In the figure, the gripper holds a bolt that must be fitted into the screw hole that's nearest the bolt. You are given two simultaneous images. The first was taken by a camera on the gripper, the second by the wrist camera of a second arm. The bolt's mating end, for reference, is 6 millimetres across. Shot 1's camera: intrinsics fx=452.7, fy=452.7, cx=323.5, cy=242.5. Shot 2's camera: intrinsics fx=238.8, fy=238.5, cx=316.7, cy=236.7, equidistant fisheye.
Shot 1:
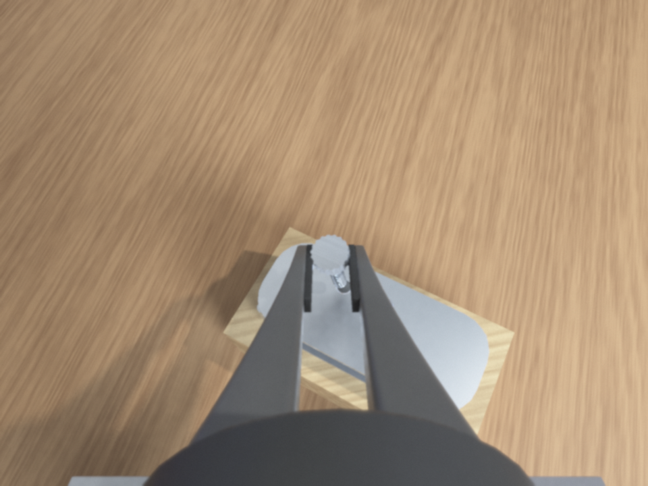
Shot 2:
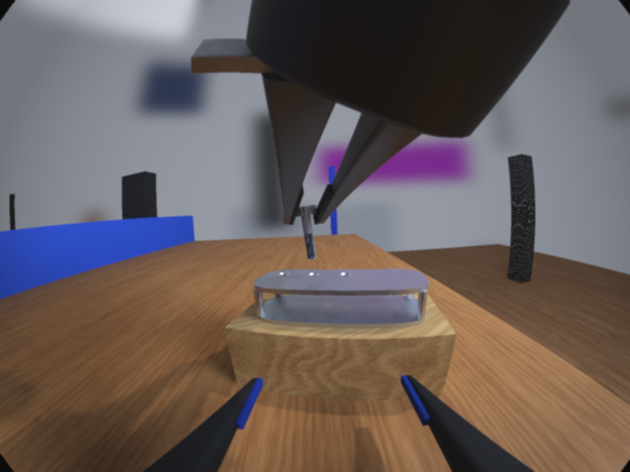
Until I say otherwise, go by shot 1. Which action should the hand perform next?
Tilt the bolt's upper end 6° to the right, pivoting on its lower end. Move the bolt 2 mm to the right and 2 mm further from the camera. Then slide it straight in.
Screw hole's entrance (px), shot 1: [344, 285]
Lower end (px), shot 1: [340, 281]
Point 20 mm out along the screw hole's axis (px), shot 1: [344, 269]
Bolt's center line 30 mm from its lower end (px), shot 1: [330, 255]
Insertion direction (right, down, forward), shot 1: [0.04, 0.43, 0.90]
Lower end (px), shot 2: [312, 258]
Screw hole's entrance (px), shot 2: [314, 274]
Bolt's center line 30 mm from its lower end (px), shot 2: [304, 210]
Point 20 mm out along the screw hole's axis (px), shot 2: [313, 243]
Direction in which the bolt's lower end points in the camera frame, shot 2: [0.14, 0.98, 0.16]
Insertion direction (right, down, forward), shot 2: [0.04, 0.99, 0.11]
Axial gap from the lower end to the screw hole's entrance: 11 mm
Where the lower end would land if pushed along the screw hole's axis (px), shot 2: [312, 275]
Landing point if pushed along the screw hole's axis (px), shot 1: [340, 290]
